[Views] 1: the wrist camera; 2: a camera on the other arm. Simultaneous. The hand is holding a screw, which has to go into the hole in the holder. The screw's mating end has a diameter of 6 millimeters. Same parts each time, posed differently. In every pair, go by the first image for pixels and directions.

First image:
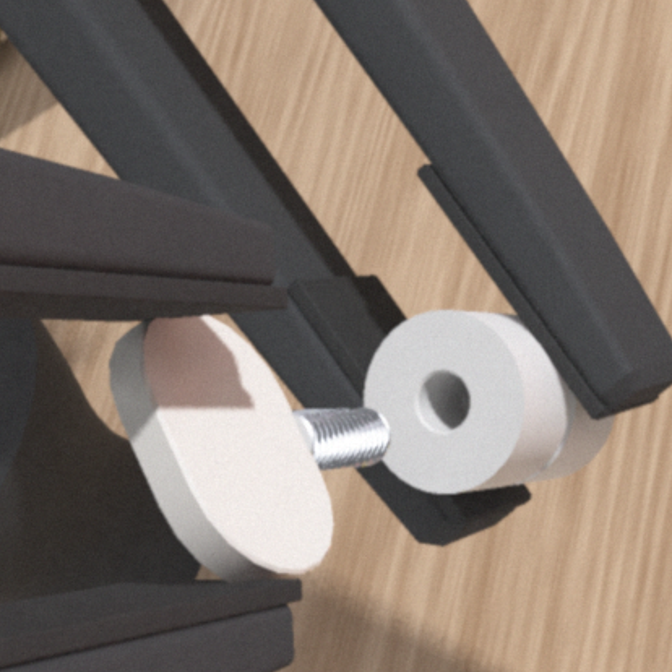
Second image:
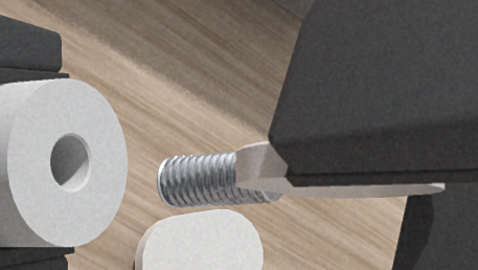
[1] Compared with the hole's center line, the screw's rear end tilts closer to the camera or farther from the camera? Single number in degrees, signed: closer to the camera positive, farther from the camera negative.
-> 2
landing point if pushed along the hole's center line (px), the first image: (434, 431)

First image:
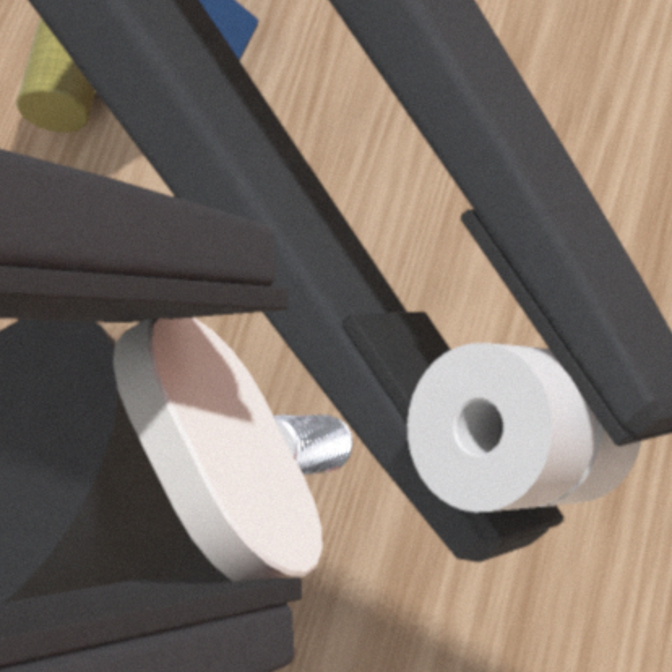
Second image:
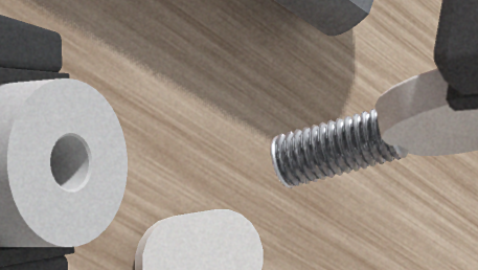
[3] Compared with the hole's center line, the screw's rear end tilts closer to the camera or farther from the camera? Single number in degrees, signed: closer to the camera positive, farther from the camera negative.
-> 15
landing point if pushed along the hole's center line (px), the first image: (478, 441)

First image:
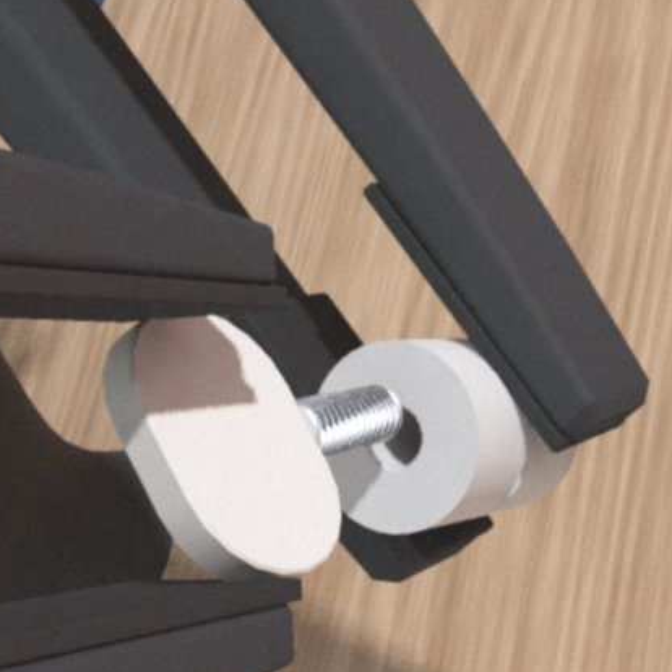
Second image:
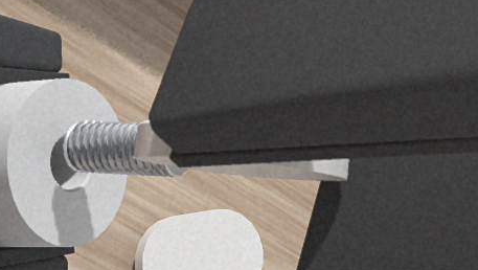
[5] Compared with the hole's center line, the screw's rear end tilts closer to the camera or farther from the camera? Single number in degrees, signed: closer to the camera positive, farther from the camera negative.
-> -2
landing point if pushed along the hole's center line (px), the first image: (395, 411)
